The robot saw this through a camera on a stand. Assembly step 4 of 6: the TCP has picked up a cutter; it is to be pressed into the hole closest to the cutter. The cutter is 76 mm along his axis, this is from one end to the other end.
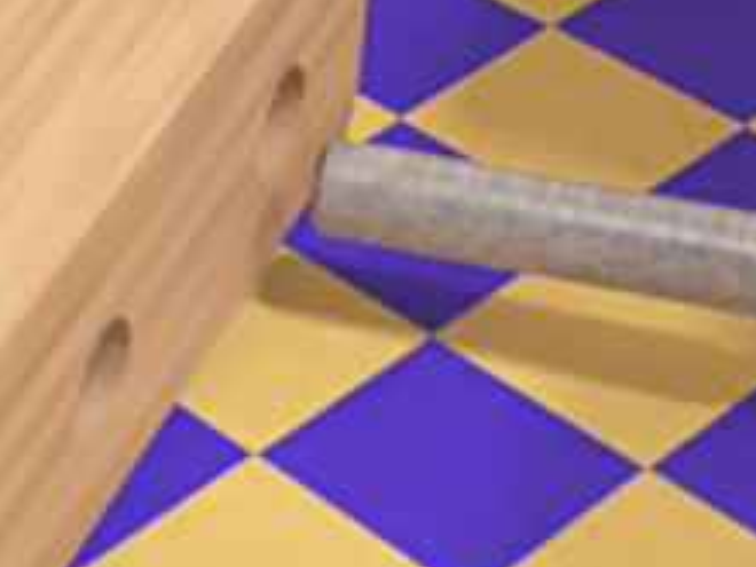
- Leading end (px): (318, 184)
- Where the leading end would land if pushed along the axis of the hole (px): (261, 167)

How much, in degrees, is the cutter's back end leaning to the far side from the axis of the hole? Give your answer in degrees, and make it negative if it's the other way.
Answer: 6

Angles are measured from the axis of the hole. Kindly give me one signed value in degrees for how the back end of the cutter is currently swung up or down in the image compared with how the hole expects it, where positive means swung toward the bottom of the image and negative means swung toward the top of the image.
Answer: -6°

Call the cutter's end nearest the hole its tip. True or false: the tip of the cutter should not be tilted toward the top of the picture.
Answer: False
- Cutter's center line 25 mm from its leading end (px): (660, 247)
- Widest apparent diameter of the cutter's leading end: 78 px
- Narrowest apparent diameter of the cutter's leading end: 12 px
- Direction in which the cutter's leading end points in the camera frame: [-0.92, -0.17, 0.36]

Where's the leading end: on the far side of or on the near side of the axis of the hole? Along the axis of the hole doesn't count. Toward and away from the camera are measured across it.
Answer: Near side

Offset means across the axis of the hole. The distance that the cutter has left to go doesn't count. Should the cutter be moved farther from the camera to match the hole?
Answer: Yes
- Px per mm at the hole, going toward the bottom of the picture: 13.0
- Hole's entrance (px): (281, 123)
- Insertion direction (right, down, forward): [-0.86, -0.26, 0.44]
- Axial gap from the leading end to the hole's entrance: 5 mm
